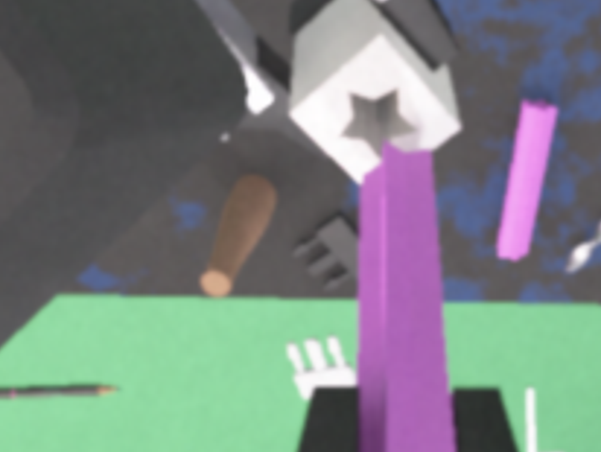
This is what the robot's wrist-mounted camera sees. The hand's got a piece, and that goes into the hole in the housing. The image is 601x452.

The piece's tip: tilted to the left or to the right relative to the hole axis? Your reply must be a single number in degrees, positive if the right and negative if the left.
2

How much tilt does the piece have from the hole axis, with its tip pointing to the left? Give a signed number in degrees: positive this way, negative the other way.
-2

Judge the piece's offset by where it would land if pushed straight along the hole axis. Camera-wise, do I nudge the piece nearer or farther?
nearer

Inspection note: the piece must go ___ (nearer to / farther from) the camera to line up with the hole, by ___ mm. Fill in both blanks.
Nearer to, 10.3 mm

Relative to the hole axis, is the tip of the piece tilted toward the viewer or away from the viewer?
toward

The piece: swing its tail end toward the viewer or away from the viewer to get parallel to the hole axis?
toward

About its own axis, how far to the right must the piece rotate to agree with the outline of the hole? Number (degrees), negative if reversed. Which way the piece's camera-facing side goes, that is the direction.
-16

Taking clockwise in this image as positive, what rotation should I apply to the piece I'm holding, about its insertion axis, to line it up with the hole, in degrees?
-16°

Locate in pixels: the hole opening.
(376, 122)

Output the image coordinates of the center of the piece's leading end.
(400, 170)

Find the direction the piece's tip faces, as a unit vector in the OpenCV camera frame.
[-0.03, -0.76, 0.65]

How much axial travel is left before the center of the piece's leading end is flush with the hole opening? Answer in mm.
4.3 mm

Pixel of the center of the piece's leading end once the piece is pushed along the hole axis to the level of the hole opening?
(399, 160)
